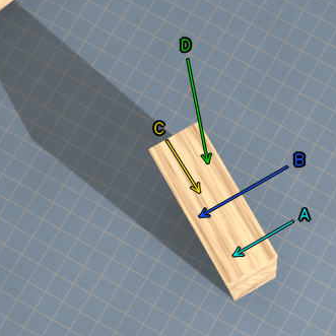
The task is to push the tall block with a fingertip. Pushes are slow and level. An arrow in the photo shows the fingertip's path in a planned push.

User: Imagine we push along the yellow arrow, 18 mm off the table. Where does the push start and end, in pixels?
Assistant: From [166, 140] to [199, 192]

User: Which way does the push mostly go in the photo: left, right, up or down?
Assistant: down

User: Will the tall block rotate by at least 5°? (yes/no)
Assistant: no
